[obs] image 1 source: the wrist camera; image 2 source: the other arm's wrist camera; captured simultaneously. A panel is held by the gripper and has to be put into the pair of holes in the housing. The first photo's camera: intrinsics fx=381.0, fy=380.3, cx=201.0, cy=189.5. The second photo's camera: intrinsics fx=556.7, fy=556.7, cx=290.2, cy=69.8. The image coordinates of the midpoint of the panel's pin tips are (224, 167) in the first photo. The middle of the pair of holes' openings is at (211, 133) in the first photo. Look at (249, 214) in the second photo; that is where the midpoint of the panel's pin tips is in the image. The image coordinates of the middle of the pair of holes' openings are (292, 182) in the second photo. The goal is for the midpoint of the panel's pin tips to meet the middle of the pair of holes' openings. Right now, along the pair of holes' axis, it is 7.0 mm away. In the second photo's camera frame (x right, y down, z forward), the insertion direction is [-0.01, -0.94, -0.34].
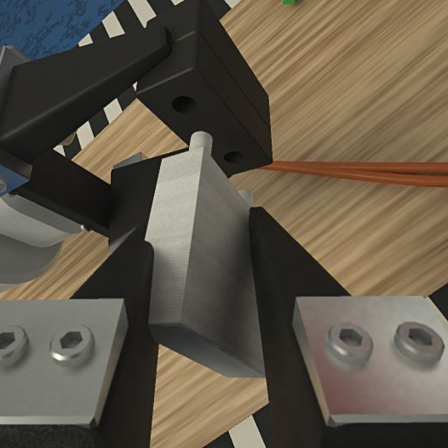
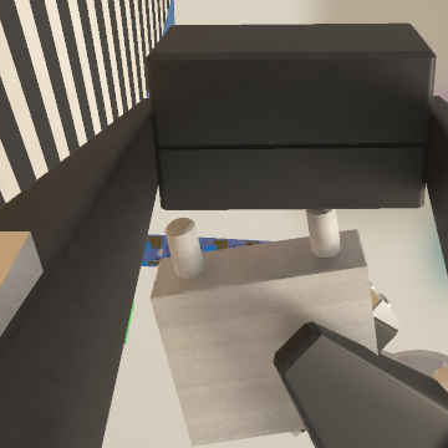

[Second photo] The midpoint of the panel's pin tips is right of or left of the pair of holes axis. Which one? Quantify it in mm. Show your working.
Tip at (249, 214), pair of holes at (292, 182)
Gap along the axis ≈ 7.0 mm
Pushed straight in, it lands at (248, 183)
Its miss has a component of 43.9 px left
Scale that way ≈ 5.09 px/mm
Offset = 43.9 / 5.09 = 8.6 mm
Answer: Left, 8.6 mm
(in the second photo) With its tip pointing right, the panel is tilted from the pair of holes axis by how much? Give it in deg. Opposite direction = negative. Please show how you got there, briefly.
Tip at (249, 214)
50 mm back along its center line: (285, 396)
If it were straight, that would be at (256, 399)
The difference has a component of 29.0 px right
At about 4.34 px/mm, that's 29.0 / 4.34 = 6.7 mm
Its rear end leans asin(6.7 / 50) = 8° that way, so its tip points left
Answer: -8
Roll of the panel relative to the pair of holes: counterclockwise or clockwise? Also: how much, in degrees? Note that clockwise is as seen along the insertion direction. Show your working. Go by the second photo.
Across its tip, its midline runs from (164, 226) to (333, 201)
Matched to the pair of holes, that would run from (165, 224) to (334, 203)
So it's rolled about 3° clockwise
Answer: Clockwise, 3°
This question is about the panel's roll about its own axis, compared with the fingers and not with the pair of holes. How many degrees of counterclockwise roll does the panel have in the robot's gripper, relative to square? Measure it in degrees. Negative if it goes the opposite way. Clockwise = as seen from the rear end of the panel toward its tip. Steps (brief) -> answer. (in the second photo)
Across its tip, its midline runs from (164, 226) to (333, 201)
Square in the fingers, that would run from (168, 250) to (320, 182)
So it's rolled about 28° counterclockwise
Answer: 28
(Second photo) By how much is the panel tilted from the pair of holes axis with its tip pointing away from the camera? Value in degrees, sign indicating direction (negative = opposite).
0
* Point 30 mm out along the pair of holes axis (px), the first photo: (208, 227)
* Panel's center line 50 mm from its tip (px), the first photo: (209, 338)
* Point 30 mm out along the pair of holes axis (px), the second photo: (293, 304)
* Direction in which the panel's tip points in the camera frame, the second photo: [-0.14, -0.93, -0.34]
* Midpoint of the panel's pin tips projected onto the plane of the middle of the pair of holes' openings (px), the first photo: (224, 148)
